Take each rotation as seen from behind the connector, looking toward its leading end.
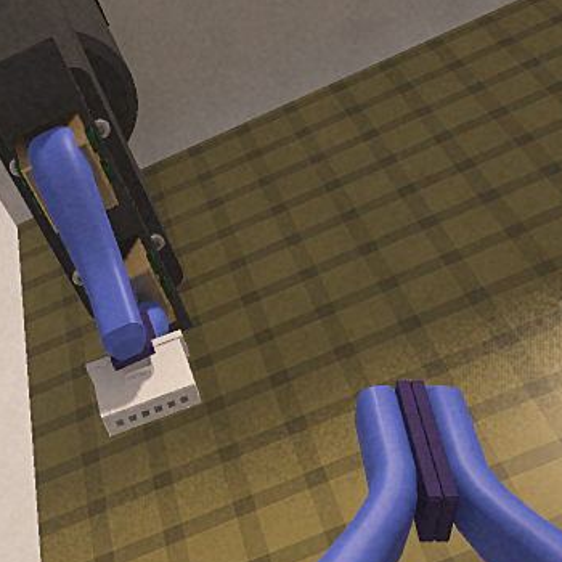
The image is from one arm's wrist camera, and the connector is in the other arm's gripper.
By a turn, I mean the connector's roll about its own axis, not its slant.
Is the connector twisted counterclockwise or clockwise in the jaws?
Counterclockwise
